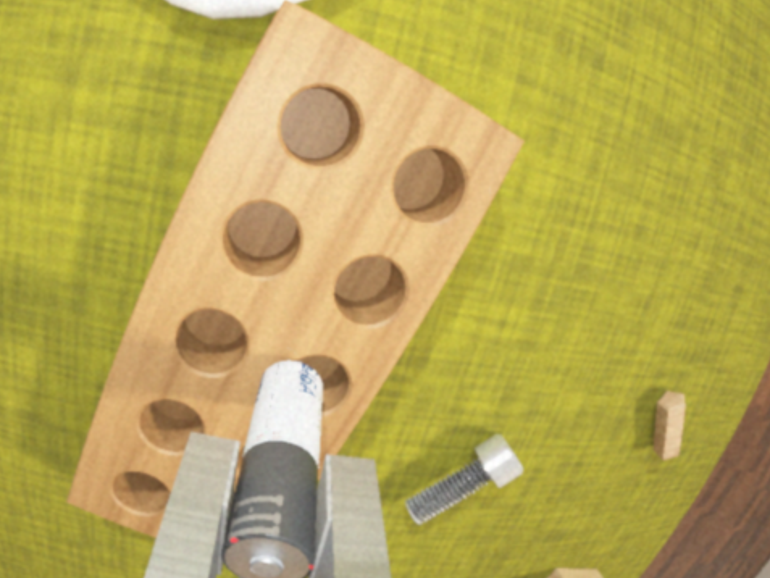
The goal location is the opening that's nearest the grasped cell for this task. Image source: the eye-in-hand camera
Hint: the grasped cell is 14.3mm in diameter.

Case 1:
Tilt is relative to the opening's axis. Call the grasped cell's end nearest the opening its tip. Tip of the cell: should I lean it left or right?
Left.

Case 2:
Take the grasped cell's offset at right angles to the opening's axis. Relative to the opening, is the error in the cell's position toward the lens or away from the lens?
Toward the lens

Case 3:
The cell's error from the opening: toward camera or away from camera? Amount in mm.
Toward camera, 2 mm.

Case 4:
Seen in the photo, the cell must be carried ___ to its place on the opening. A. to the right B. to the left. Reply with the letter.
A
